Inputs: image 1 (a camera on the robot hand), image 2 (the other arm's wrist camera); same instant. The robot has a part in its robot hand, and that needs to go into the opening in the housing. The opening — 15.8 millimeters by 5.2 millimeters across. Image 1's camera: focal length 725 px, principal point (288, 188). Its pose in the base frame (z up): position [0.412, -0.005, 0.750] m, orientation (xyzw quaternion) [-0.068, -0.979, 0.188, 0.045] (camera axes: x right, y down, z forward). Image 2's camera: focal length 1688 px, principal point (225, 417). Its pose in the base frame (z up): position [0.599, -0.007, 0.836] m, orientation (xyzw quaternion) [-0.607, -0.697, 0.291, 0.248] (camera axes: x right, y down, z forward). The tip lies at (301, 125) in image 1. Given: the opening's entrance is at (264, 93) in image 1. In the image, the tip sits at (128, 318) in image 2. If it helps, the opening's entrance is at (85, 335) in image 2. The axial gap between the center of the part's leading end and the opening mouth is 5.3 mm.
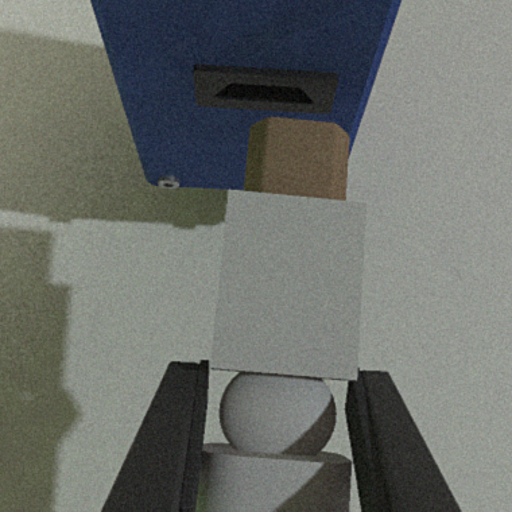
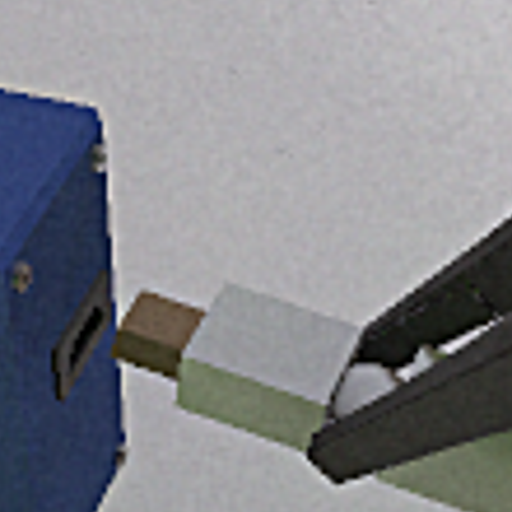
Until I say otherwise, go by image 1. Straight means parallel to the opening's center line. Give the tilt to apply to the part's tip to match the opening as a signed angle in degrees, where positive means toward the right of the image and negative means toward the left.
-2.5°
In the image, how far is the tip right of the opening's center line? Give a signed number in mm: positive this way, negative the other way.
6
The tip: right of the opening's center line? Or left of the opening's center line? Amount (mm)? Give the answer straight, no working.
6 mm right
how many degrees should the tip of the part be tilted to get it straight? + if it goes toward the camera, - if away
-6.7°
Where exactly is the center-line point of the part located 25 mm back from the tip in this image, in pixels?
(288, 289)
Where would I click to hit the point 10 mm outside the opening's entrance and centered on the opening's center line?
(261, 152)
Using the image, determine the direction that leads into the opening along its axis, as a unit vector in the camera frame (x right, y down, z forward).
[0.03, -0.93, 0.38]
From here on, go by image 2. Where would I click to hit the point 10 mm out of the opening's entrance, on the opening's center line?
(143, 348)
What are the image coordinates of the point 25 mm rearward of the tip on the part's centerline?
(270, 367)
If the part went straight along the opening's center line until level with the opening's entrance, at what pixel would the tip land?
(98, 311)
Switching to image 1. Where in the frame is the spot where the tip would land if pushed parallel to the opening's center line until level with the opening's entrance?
(302, 94)
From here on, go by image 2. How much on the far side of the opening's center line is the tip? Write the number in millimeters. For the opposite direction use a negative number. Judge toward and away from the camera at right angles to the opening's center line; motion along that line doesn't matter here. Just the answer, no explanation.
4
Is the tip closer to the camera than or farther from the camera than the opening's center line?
farther
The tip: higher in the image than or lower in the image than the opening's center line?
higher
